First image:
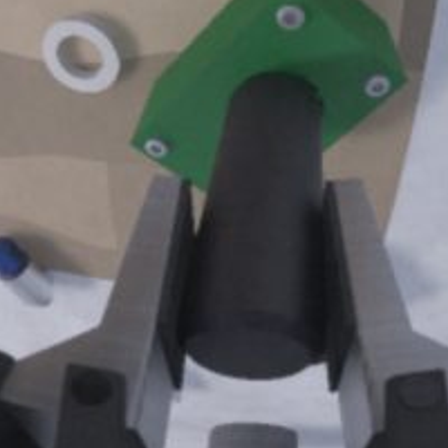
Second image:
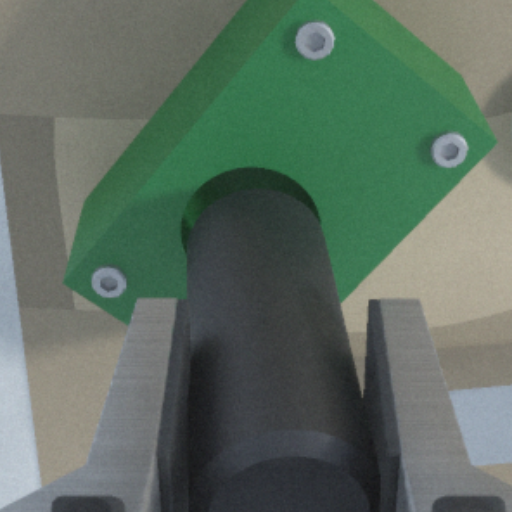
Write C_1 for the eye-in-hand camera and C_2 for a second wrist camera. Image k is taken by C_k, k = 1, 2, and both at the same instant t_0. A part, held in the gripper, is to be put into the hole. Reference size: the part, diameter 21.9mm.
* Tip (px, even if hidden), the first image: [274, 108]
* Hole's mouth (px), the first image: [277, 109]
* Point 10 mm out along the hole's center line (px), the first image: [276, 135]
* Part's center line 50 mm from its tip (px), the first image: [255, 284]
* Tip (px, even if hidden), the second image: [255, 246]
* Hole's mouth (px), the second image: [251, 231]
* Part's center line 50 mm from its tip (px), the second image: [279, 442]
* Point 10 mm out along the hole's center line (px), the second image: [252, 261]
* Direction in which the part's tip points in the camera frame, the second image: [-0.07, -0.51, 0.86]
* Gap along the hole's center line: 1.9 mm
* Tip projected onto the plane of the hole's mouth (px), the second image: [255, 240]
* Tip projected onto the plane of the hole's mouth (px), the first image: [274, 104]
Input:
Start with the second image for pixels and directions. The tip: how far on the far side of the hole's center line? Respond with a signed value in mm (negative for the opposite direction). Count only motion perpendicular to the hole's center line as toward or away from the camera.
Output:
1.6
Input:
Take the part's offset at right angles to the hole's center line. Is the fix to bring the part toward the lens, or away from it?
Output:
Toward the lens, 1.6 mm.
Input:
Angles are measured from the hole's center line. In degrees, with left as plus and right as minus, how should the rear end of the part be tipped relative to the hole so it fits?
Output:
+2.0°
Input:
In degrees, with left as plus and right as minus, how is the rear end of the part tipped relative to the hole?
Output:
-2.0°
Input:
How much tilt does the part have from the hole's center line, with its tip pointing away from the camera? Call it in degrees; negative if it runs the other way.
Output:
-0.7
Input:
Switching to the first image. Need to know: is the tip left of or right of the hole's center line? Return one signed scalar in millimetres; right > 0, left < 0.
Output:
-0.7
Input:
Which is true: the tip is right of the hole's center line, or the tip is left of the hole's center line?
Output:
Left
